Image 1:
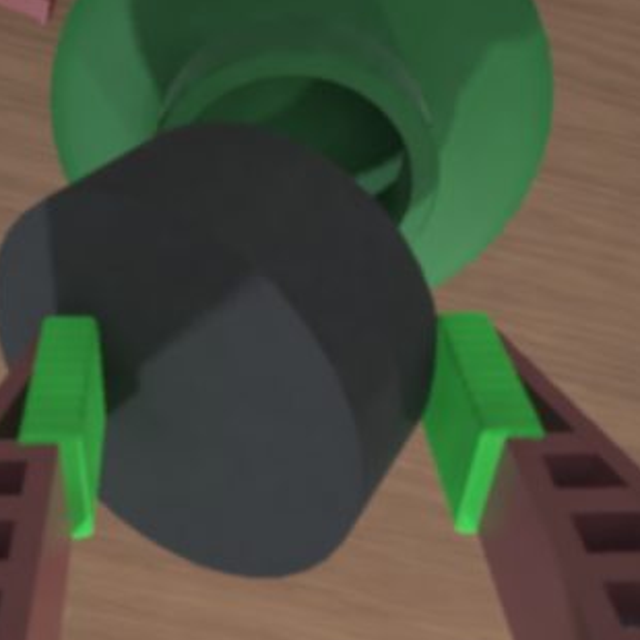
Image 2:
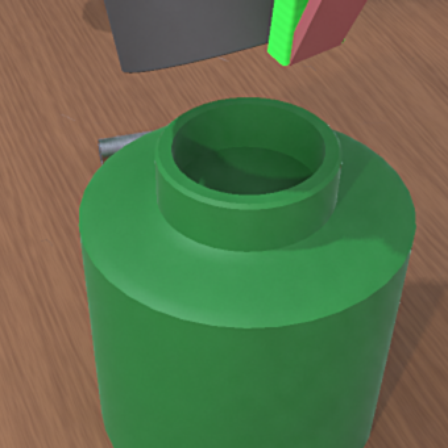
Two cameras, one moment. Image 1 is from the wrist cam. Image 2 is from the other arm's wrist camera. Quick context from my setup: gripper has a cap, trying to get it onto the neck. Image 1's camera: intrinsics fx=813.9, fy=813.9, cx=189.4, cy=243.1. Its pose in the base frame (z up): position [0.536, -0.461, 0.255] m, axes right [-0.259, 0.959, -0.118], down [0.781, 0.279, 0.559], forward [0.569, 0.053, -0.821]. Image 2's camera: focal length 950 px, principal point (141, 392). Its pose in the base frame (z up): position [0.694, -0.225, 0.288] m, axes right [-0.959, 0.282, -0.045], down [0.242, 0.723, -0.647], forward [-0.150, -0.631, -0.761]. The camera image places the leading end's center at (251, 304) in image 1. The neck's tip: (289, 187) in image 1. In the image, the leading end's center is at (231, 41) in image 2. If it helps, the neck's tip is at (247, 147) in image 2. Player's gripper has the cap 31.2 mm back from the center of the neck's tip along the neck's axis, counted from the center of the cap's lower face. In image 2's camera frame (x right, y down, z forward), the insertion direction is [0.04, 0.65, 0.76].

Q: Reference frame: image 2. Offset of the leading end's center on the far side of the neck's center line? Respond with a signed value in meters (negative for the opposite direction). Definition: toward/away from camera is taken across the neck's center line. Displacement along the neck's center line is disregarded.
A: 0.002
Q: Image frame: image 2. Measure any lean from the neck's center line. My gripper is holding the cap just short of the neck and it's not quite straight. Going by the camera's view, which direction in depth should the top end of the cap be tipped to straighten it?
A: Toward the camera
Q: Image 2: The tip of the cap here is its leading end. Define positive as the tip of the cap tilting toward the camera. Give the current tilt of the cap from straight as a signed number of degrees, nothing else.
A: 24
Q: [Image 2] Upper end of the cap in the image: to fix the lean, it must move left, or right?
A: right
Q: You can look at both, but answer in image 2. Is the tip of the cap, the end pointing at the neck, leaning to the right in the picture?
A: Yes
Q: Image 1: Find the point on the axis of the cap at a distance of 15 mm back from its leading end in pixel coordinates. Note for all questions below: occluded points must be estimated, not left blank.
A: (196, 356)
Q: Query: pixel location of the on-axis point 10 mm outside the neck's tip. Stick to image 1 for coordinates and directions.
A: (288, 216)
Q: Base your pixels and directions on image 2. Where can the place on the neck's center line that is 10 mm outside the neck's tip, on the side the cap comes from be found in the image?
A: (249, 116)
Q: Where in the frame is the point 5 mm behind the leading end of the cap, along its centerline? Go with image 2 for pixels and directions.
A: (227, 22)
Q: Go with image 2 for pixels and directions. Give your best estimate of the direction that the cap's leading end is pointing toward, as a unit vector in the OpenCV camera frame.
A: [0.25, 0.88, 0.40]
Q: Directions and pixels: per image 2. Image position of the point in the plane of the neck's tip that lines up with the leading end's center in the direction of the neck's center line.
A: (228, 142)
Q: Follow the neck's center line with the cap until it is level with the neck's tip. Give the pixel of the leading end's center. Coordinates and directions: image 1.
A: (260, 200)
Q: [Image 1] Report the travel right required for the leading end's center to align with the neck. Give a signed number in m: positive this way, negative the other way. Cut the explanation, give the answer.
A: 0.005
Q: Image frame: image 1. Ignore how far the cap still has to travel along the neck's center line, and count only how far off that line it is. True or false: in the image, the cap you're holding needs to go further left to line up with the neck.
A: False
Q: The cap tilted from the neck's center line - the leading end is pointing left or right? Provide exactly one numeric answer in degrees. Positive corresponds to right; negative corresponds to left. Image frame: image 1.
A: 28
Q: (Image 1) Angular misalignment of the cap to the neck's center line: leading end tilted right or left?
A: Right
